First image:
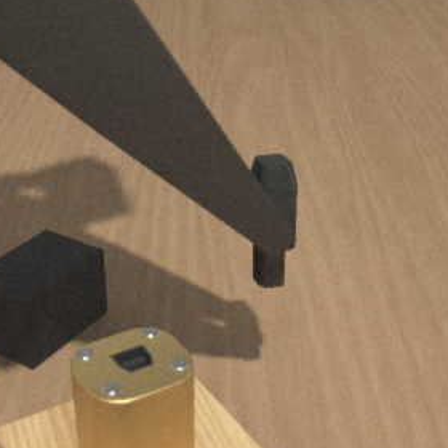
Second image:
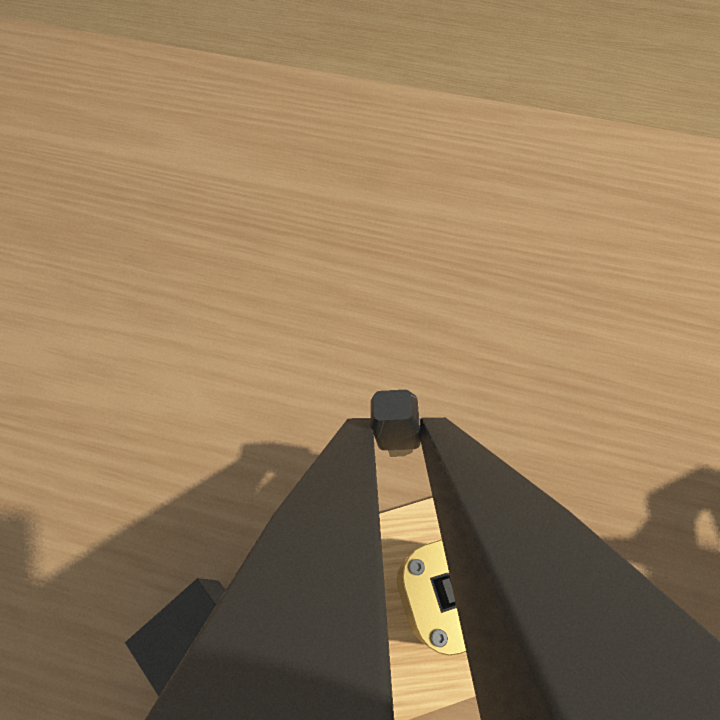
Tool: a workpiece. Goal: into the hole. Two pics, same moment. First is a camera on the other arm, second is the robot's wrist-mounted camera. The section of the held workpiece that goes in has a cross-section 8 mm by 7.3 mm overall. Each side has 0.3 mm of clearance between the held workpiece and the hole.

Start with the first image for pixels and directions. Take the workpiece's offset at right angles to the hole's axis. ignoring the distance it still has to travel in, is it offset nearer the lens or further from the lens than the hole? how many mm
further from the lens, 24.4 mm
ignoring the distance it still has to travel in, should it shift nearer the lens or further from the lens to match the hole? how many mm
nearer the lens, 24.4 mm
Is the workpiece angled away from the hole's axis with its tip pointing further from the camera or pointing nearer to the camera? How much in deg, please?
nearer, 7 deg
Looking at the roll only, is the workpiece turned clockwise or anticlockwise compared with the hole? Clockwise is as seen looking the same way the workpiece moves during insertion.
clockwise
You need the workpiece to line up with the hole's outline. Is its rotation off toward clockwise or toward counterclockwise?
It's off toward clockwise.
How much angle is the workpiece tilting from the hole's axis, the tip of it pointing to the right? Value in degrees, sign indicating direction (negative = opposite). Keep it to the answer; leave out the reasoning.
1
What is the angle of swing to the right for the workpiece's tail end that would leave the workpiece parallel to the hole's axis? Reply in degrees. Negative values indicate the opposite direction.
1
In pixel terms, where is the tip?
(270, 282)
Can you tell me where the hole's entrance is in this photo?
(133, 359)
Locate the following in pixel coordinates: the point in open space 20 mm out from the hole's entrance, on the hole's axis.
(131, 296)
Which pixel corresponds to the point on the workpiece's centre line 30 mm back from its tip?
(272, 181)
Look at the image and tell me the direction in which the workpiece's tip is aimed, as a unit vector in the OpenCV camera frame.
[0.03, 0.90, 0.42]
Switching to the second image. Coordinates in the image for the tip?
(401, 444)
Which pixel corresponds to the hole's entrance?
(449, 590)
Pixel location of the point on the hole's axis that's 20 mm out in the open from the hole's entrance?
(461, 589)
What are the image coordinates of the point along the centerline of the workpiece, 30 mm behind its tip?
(394, 412)
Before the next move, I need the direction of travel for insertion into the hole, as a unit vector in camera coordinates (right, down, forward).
[0.01, 0.42, 0.91]
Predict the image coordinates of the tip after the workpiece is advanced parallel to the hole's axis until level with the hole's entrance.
(399, 451)
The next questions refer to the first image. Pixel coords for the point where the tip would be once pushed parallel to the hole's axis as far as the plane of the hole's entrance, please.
(268, 309)
